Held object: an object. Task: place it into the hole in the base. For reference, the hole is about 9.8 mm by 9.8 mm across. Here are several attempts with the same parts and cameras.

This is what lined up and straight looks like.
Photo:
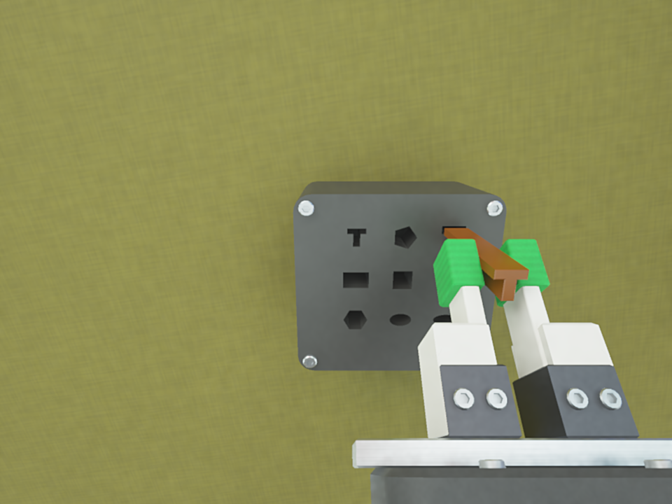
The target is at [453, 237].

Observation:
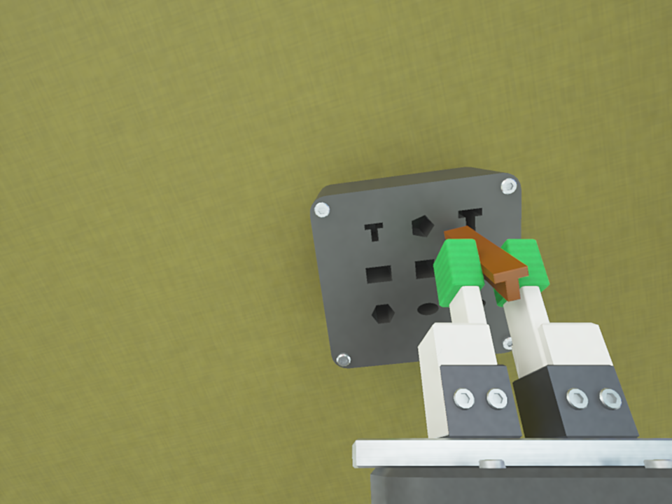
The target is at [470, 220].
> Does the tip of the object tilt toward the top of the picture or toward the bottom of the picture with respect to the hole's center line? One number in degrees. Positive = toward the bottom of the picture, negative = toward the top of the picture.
-1.1
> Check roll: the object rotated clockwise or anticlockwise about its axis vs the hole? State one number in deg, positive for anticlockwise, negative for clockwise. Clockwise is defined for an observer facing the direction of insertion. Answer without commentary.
7.2
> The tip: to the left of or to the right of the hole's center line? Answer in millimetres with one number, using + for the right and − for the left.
-6.4
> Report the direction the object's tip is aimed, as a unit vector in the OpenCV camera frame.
[0.00, -0.29, 0.96]

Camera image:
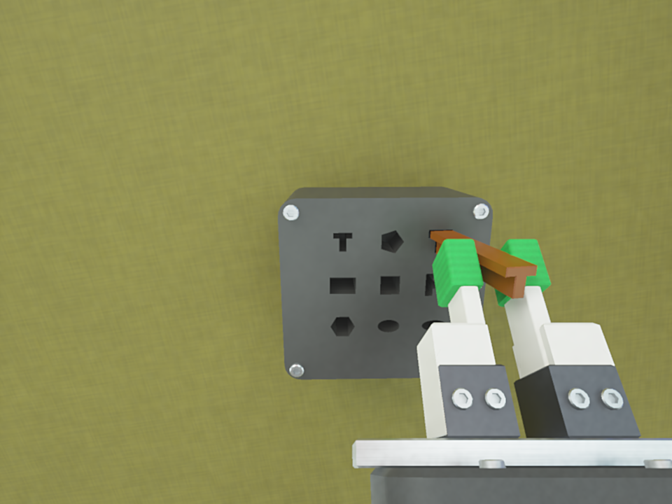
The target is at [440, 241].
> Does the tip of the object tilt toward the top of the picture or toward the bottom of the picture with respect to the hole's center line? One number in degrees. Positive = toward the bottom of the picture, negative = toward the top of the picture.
0.3
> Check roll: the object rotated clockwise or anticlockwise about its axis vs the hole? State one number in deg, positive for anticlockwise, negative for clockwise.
-0.2
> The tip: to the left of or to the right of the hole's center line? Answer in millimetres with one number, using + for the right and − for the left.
-0.1
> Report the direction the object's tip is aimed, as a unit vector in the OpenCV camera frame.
[-0.18, -0.25, 0.95]

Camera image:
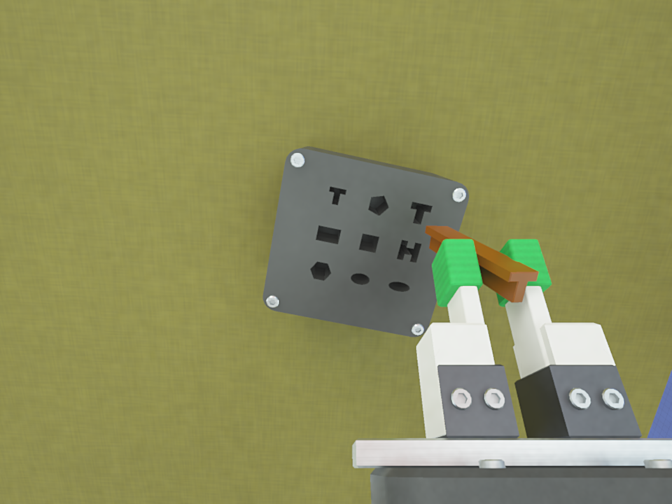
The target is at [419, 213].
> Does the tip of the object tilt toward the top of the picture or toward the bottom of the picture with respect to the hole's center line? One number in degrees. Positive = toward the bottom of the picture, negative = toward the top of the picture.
-2.4
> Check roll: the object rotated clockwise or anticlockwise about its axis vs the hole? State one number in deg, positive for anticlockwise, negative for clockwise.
7.3
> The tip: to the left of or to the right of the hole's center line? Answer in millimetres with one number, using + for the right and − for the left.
0.5
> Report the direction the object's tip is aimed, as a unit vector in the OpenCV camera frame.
[-0.25, -0.32, 0.91]

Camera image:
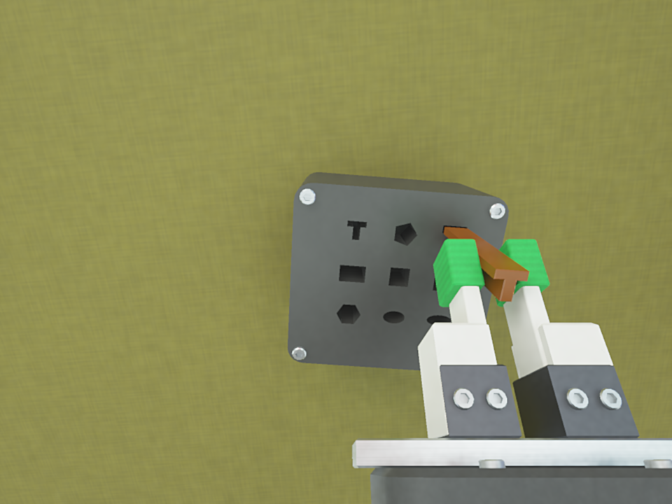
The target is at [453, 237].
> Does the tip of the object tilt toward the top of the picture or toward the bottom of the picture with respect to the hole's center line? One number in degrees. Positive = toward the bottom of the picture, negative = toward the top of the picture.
-0.2
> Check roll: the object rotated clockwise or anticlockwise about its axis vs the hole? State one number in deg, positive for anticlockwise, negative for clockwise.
0.0
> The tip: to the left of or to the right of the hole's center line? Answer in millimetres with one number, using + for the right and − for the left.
0.0
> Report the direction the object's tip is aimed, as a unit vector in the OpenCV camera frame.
[0.00, -0.30, 0.95]

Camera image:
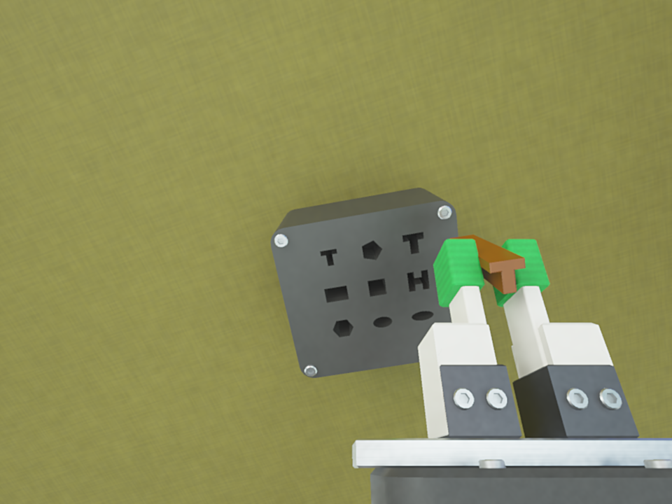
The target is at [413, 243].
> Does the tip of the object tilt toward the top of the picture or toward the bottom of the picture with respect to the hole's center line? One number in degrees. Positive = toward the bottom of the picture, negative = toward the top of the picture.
6.8
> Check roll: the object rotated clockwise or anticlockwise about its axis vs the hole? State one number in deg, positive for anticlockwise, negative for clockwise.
0.2
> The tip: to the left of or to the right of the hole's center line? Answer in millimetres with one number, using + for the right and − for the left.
15.4
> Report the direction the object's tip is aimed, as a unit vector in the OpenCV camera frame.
[0.08, -0.18, 0.98]
